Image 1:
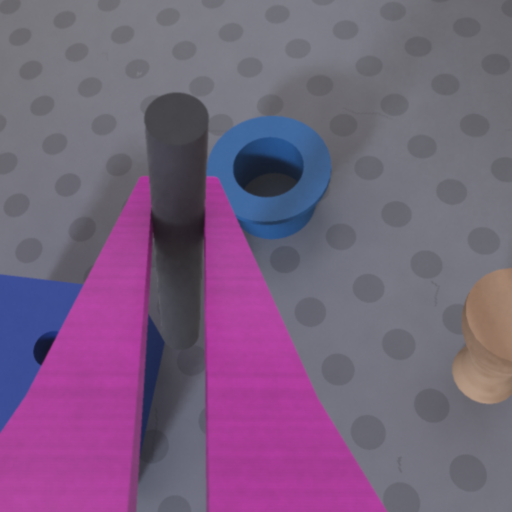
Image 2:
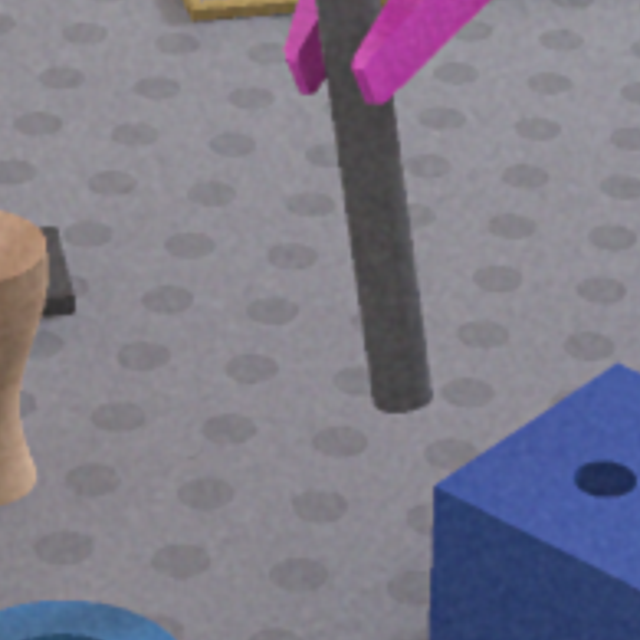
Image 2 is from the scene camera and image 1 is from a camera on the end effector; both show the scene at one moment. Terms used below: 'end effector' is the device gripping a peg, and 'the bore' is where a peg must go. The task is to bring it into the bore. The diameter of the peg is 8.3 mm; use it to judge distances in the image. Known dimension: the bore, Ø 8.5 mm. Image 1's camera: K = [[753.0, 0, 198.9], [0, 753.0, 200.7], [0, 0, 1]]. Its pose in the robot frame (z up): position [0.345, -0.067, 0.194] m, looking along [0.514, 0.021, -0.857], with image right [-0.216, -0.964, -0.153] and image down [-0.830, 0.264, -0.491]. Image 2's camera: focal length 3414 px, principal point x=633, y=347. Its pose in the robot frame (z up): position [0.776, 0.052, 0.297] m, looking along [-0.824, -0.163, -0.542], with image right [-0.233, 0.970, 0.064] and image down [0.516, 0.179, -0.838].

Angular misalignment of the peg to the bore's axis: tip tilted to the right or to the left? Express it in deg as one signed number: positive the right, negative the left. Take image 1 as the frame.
-10
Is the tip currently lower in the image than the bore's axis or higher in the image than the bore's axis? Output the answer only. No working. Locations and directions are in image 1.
higher
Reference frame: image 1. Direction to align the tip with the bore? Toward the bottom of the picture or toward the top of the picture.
down
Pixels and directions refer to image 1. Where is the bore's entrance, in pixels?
x=51, y=348
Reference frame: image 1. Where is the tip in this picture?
x=180, y=331
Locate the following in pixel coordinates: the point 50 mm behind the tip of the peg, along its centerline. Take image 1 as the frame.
x=178, y=223
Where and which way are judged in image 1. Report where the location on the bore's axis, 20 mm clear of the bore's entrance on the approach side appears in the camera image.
x=19, y=317
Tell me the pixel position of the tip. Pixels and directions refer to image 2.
x=402, y=398
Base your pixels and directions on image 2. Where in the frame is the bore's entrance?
x=605, y=479
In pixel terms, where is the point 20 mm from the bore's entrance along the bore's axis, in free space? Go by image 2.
x=614, y=353
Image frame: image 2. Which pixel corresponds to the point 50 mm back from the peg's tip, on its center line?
x=356, y=59
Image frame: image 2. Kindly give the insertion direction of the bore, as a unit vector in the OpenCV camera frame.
[-0.06, 0.84, 0.54]
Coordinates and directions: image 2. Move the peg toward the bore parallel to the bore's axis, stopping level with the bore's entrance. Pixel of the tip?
x=402, y=417
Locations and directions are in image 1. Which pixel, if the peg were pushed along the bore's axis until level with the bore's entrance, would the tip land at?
x=182, y=336
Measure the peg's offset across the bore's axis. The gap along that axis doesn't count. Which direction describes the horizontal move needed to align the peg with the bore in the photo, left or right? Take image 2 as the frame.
Right
